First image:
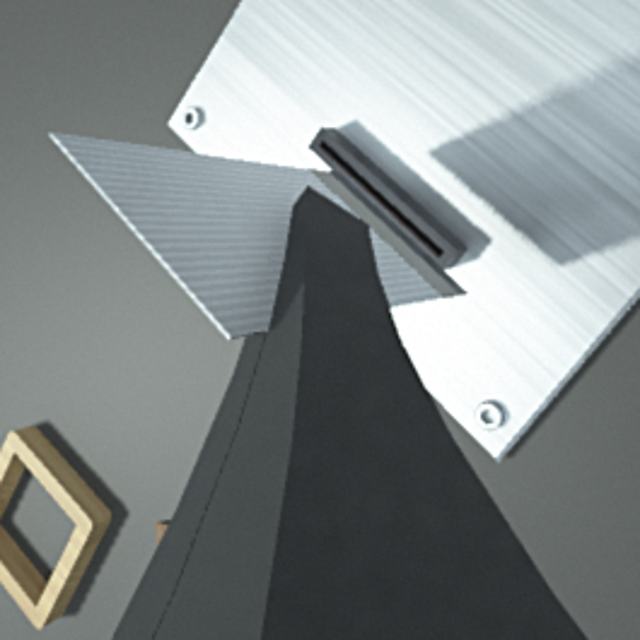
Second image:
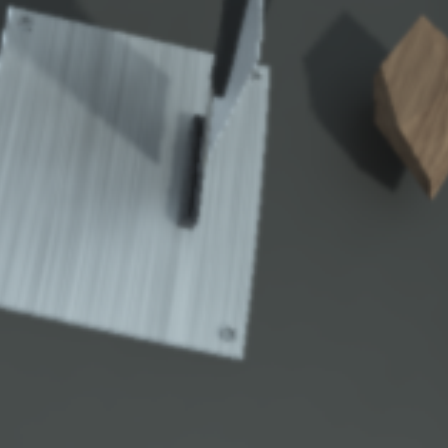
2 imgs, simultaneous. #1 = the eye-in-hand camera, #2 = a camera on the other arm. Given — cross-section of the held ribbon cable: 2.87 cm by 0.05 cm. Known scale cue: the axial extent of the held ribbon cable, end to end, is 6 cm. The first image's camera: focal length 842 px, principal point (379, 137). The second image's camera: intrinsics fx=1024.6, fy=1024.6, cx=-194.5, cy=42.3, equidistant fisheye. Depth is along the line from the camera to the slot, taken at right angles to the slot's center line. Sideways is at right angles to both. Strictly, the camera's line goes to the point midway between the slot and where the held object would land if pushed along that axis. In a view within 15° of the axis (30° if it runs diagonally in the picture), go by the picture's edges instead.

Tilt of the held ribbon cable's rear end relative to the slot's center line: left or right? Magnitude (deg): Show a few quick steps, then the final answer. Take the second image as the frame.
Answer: Tip at (204, 126)
50 mm back along its center line: (251, 27)
If it were straight, that would be at (268, 31)
The difference has a component of 16.2 px left
At about 4.25 px/mm, that's 16.2 / 4.25 = 3.8 mm
Its rear end leans asin(3.8 / 50) = 4° that way, so its tip points right
Answer: Left, 4 degrees
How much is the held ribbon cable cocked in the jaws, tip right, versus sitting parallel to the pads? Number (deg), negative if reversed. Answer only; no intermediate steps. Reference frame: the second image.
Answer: 0
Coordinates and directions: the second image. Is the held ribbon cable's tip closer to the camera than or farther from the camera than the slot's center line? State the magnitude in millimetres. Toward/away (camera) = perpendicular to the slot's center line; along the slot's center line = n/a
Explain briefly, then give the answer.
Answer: The second image: tip at (204, 126), slot at (196, 167)
The first image: tip at (400, 231), slot at (377, 196)
Let g be the gap along the axis, d the offset away from the second image's camera, and s the offset to the right in the second image
s ≈ -4.7 mm
In the second image it looks 10.1 mm out along the axis: 0.5 g + 0.87 d + 0.01 s = 10.1
In the first image it looks -3.2 mm out along the axis: 0.48 g - 0.33 d + 0.81 s = -3.2
Solving: g = 6.7 mm, d = 7.8 mm
Answer: Farther, 7.8 mm
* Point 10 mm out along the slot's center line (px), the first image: (346, 197)
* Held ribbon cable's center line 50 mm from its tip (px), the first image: (198, 229)
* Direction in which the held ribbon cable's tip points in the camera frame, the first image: [0.43, 0.10, 0.90]
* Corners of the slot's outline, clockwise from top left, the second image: (200, 121), (203, 121), (192, 215), (189, 214)
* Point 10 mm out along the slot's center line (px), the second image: (208, 152)
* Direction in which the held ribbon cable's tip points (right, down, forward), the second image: [0.11, 0.52, 0.84]
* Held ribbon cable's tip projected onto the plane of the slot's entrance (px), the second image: (197, 137)
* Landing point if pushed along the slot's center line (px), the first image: (419, 228)
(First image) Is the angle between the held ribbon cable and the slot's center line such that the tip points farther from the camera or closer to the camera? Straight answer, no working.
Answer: Farther
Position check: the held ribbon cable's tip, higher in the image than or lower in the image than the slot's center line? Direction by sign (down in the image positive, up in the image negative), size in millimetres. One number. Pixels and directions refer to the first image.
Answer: +5.9
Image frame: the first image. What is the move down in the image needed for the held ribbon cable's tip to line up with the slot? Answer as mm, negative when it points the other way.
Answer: -5.9
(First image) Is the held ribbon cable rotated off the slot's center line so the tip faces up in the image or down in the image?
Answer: Down
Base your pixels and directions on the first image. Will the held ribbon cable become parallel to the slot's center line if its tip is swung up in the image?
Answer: Yes
